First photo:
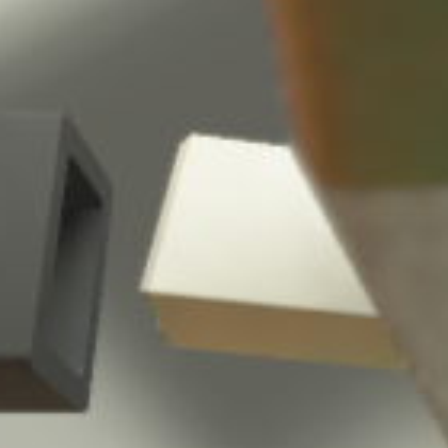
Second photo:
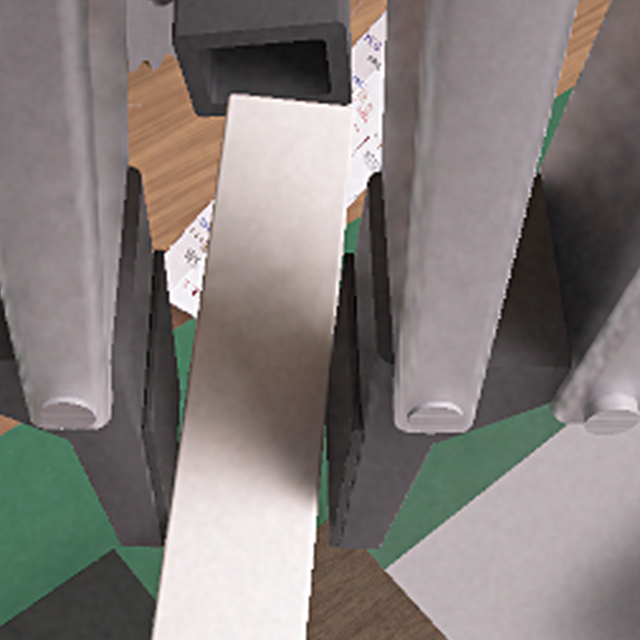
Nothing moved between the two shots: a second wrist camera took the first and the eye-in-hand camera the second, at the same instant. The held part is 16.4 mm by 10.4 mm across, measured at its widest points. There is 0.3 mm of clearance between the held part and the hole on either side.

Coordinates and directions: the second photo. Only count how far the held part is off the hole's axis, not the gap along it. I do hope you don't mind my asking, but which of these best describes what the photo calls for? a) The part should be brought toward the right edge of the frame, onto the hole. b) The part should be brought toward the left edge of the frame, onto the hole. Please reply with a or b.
b

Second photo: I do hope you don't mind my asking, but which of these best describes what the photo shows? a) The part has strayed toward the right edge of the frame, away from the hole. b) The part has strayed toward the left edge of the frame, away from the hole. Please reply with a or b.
a

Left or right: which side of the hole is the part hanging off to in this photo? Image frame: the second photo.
right

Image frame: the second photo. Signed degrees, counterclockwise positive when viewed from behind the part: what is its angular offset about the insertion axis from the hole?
-9

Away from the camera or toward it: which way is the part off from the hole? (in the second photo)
away

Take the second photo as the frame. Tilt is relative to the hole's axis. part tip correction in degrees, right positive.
-6

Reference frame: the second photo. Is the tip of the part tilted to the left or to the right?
The tip is tilted to the right.

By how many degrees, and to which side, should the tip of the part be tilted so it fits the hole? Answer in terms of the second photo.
6° to the left
